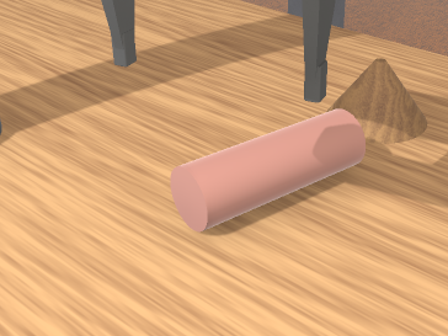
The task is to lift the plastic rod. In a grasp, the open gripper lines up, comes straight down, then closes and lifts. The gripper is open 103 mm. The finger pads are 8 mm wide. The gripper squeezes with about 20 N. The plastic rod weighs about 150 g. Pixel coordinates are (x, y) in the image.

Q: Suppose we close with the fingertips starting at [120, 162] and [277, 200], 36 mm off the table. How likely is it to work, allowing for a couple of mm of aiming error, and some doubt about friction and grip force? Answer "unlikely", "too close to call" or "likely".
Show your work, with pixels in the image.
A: Way in: clear.
The fingers overlap it by 6 mm from their tips.
They meet a corner or a slope.
That's too steep for friction to hold.
Answer: unlikely
